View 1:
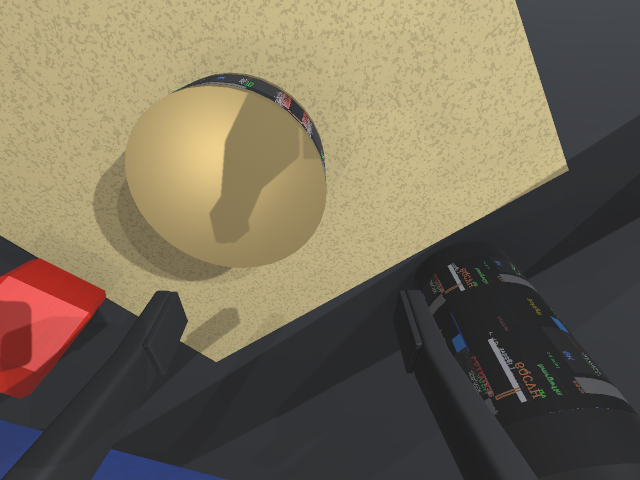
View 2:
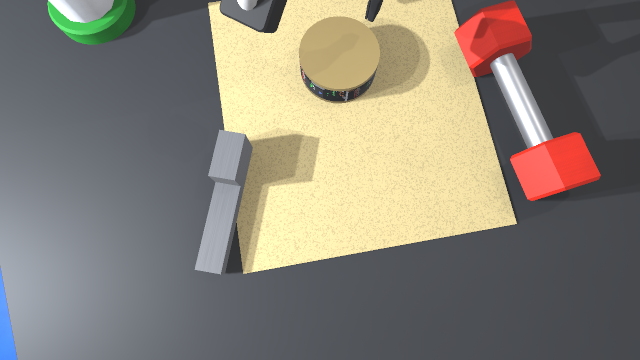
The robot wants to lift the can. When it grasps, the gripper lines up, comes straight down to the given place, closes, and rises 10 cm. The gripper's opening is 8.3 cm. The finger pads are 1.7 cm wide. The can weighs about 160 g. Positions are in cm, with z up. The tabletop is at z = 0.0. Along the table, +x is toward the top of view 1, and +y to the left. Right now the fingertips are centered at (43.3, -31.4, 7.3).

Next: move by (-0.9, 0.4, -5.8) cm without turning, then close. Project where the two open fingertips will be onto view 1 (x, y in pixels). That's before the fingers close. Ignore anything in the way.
(215, 238) and (363, 238)

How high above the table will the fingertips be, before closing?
1.5 cm

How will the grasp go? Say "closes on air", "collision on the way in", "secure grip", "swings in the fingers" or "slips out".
collision on the way in
